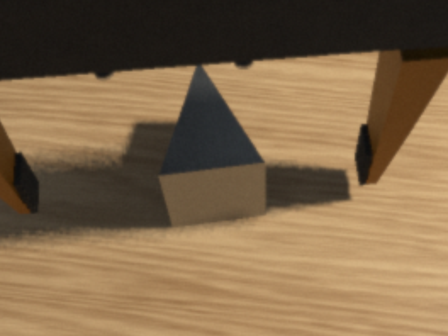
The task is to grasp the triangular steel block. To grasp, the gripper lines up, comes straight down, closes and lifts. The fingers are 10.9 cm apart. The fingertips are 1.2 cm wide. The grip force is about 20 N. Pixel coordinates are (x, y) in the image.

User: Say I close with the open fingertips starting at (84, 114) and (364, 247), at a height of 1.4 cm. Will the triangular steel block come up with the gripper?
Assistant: Yes.
